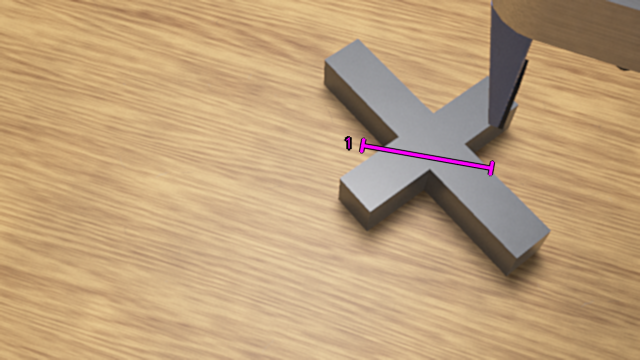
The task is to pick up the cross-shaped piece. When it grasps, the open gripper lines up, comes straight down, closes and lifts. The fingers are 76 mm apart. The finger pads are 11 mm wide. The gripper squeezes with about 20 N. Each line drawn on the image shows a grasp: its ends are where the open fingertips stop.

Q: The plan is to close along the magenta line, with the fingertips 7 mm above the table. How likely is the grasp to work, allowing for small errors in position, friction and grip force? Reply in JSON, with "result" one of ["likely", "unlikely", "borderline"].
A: {"result": "likely"}
